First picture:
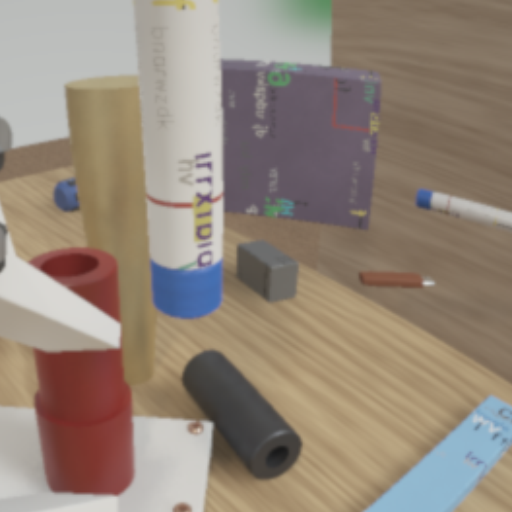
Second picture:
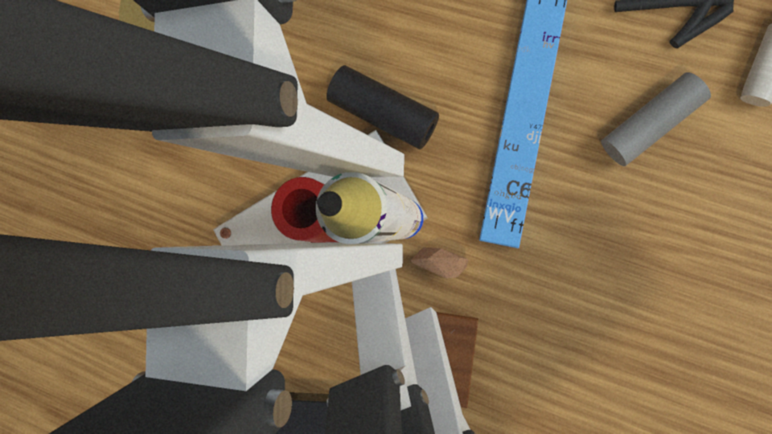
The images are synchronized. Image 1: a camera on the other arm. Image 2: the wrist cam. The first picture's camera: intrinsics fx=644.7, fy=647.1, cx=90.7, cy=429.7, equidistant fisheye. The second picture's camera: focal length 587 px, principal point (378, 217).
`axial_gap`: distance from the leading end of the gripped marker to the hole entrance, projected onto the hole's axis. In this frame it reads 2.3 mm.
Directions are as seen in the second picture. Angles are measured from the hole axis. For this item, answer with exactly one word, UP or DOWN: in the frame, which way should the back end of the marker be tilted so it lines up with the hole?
UP

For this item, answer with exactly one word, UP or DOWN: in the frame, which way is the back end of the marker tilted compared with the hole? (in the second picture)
DOWN

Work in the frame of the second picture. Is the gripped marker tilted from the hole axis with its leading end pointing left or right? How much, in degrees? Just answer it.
left, 0.9°

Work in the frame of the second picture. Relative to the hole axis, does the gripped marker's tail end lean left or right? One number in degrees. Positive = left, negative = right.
-0.9

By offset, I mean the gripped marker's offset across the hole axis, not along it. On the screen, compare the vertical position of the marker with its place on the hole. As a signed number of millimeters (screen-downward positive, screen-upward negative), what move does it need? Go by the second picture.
-4.4 mm
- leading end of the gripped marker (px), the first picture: (187, 303)
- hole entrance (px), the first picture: (69, 264)
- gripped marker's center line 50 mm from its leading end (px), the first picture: (179, 64)
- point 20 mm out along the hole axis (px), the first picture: (62, 189)
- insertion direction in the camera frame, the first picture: [0.07, 0.78, 0.62]
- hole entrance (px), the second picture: (301, 208)
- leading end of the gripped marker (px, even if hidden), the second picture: (403, 218)
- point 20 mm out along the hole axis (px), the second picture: (283, 203)
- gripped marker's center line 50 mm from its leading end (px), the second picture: (383, 214)
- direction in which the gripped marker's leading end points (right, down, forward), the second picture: [0.16, 0.02, 0.99]
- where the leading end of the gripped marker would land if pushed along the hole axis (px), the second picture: (404, 218)
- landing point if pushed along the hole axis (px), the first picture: (187, 313)
